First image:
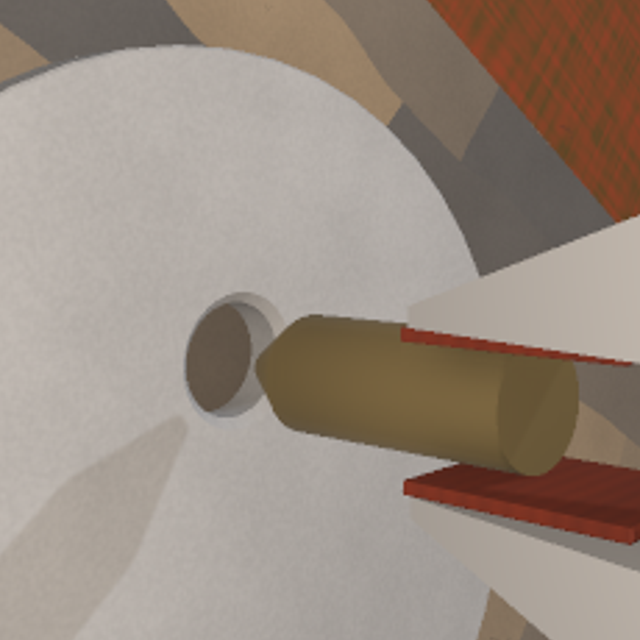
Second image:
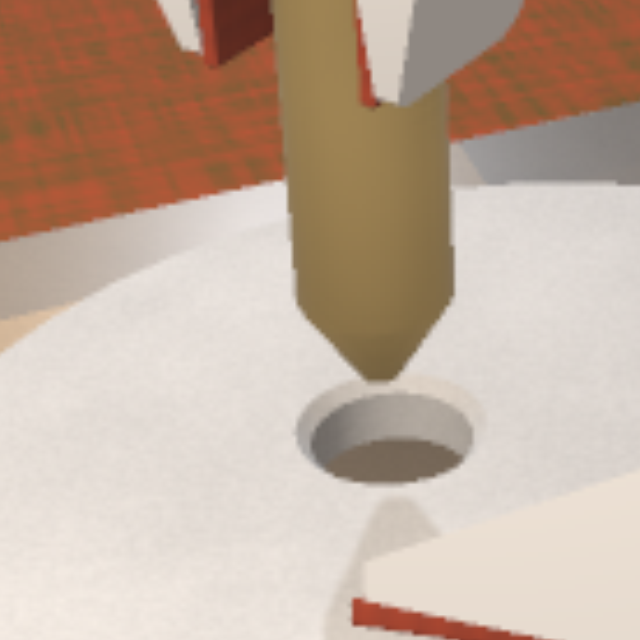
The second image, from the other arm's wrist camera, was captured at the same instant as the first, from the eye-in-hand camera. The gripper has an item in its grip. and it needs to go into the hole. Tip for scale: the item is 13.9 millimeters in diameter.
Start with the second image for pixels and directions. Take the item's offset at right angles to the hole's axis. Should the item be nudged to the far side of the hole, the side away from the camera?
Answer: Yes

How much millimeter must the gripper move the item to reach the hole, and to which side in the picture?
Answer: 0.7 mm to the right

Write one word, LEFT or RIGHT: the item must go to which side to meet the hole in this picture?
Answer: RIGHT

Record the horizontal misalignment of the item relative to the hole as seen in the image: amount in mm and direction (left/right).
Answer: 0.7 mm left
